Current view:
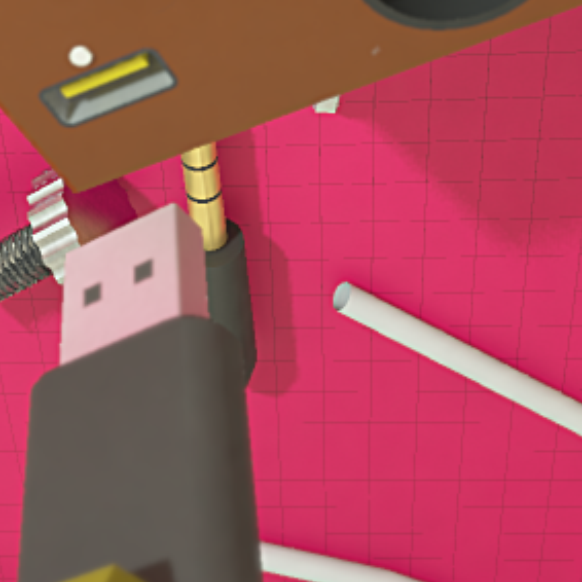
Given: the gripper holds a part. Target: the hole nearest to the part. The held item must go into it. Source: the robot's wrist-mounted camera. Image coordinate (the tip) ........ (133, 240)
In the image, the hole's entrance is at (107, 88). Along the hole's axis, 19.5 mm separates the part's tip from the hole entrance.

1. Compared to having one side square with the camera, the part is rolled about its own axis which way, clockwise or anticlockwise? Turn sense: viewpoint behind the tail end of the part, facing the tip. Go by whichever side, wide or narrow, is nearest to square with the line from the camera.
anticlockwise
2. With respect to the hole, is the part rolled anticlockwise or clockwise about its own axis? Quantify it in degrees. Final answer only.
anticlockwise, 7 degrees
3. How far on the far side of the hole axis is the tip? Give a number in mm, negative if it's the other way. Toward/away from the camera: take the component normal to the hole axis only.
-1
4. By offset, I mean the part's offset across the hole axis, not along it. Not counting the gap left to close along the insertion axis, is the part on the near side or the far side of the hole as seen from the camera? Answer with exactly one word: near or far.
near
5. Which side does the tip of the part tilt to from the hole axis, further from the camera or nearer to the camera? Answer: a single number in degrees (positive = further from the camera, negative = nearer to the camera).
0
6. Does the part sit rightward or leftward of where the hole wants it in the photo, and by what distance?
Rightward, 2 mm
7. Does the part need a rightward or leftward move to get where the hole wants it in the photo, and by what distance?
Leftward, 2 mm
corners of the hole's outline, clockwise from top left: (41, 94), (150, 50), (174, 83), (67, 125)
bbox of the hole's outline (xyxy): [41, 50, 174, 125]
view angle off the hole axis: 46 degrees
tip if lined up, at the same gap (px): (105, 248)
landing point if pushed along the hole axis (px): (132, 80)
